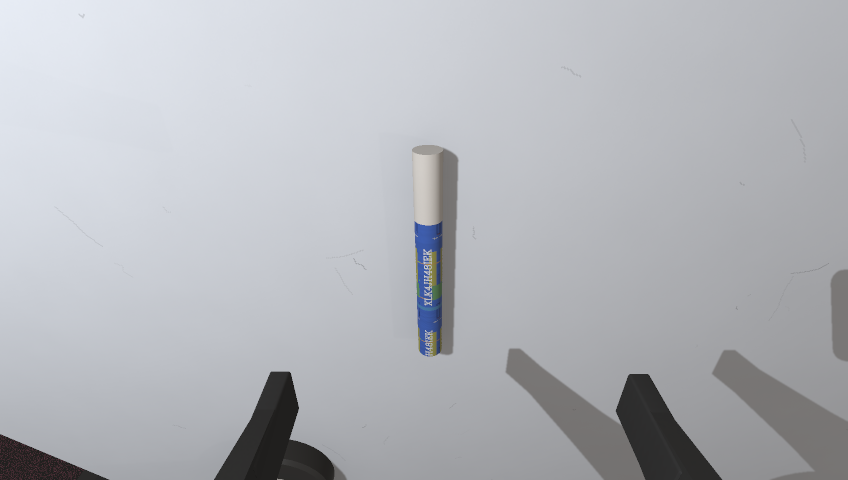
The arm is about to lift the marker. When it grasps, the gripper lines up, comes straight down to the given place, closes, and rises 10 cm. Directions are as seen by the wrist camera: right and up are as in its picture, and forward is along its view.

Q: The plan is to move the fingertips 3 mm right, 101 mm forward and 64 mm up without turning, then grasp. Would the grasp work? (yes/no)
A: yes

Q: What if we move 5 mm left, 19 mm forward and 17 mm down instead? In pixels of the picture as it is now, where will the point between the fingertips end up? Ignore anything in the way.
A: [441, 419]

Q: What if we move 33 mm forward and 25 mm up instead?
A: [451, 300]

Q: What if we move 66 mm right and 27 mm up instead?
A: [658, 309]

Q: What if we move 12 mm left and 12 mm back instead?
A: [422, 406]

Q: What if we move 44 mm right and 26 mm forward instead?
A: [564, 367]

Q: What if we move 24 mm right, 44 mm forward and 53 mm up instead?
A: [504, 231]

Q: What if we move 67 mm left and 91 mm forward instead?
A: [322, 330]
